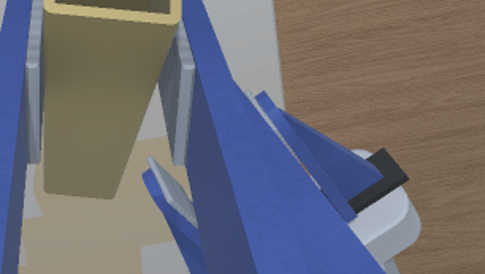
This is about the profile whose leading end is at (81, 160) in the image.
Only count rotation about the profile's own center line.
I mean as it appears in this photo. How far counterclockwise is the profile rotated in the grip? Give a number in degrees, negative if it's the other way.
-5
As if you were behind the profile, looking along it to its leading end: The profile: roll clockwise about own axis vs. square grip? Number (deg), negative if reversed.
5
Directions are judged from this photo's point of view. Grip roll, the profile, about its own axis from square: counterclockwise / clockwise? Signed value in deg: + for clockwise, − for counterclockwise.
5
